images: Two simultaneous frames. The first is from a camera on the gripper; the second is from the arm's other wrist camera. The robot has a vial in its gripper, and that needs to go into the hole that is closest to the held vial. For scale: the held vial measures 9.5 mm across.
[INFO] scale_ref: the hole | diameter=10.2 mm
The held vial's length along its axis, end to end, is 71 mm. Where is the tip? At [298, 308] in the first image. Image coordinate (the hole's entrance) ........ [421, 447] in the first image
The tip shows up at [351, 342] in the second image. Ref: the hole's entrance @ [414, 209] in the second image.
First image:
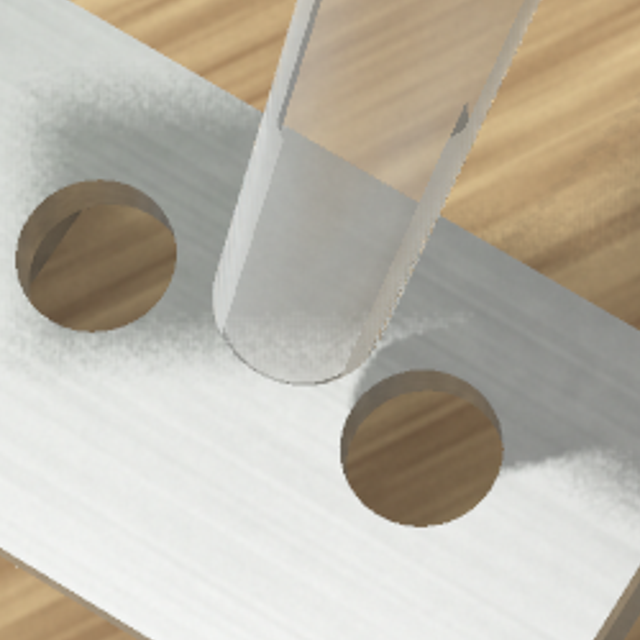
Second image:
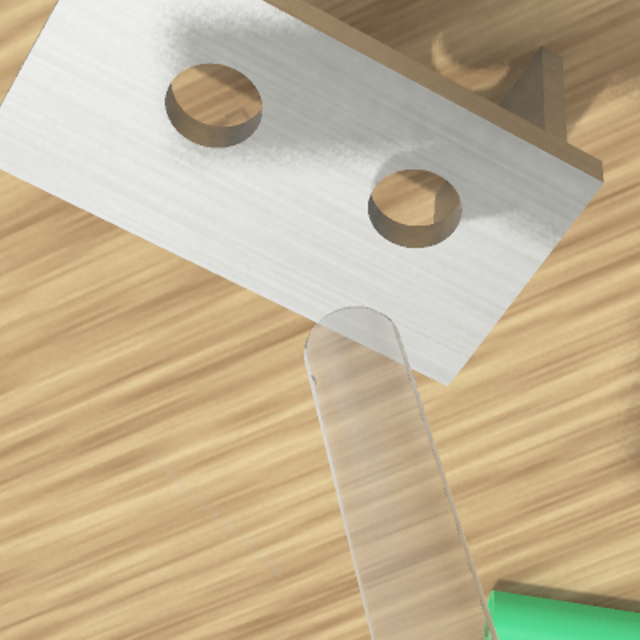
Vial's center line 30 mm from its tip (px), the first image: [385, 79]
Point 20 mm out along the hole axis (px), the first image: [398, 347]
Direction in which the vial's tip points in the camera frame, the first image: [-0.23, 0.25, 0.94]
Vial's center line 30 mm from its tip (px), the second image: [409, 550]
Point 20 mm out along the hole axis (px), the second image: [406, 319]
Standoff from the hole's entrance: 24.7 mm
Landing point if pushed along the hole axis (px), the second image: [367, 203]
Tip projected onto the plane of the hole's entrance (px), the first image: [339, 437]
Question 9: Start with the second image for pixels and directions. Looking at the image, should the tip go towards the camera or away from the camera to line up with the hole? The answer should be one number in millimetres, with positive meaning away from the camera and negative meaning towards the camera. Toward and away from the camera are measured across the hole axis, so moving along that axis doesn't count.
0.1
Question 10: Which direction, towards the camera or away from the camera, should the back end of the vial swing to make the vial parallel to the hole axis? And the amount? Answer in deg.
Away, 3°
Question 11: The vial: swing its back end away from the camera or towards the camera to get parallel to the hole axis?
Away
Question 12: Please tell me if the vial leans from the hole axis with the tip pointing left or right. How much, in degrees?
Left, 13°
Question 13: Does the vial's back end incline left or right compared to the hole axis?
Right
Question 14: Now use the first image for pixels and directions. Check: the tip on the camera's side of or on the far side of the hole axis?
Far side
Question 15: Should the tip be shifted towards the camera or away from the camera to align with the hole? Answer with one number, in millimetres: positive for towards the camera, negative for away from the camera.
2.0
